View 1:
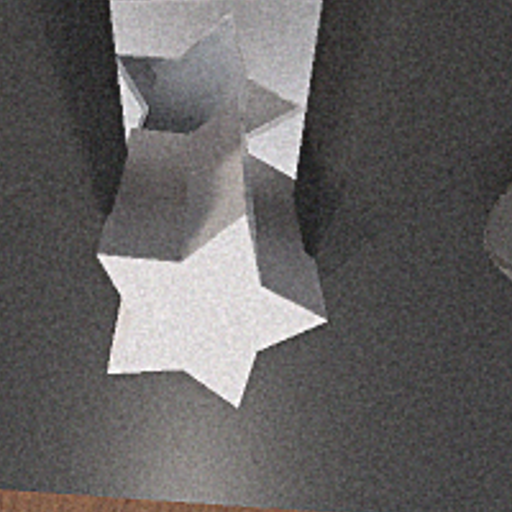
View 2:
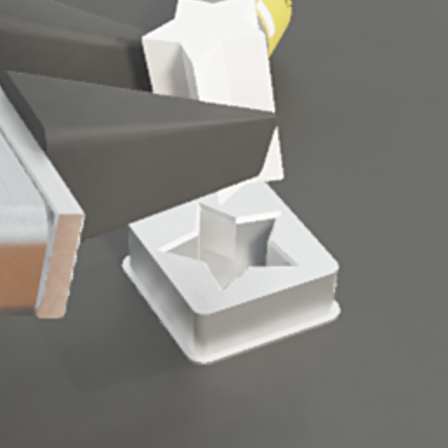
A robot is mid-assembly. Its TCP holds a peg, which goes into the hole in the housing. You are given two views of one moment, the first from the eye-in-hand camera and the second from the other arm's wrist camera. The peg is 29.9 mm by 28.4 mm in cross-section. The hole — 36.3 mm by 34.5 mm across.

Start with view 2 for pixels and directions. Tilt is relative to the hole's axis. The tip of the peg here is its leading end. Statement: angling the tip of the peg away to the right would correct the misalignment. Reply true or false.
false
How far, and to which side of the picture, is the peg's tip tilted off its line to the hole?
10° to the right
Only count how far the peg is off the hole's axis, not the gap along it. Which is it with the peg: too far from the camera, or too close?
Too far from the camera, 2.4 mm.
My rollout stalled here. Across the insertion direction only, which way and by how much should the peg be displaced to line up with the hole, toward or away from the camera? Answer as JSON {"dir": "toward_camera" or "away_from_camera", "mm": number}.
{"dir": "toward_camera", "mm": 2.4}
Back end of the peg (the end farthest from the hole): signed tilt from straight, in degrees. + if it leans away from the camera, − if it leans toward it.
-2°
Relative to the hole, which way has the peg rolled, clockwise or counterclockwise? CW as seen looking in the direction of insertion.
Clockwise
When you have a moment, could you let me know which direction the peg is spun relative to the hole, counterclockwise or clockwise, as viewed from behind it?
Clockwise
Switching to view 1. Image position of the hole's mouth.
x=201, y=110
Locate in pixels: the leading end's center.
x=206, y=179
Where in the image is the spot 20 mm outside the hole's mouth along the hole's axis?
x=193, y=167
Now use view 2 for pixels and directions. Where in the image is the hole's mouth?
x=231, y=243
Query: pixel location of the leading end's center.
x=230, y=166
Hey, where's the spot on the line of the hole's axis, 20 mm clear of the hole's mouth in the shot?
x=234, y=183
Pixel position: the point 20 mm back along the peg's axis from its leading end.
x=219, y=101
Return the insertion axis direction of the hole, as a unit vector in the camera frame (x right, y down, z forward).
[-0.03, 0.62, 0.79]
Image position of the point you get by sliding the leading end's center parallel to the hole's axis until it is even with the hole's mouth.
x=227, y=237
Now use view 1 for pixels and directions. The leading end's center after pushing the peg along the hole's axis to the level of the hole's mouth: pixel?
x=214, y=111
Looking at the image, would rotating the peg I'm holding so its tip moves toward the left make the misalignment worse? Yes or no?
Yes
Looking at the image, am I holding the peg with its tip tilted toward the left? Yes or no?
Yes
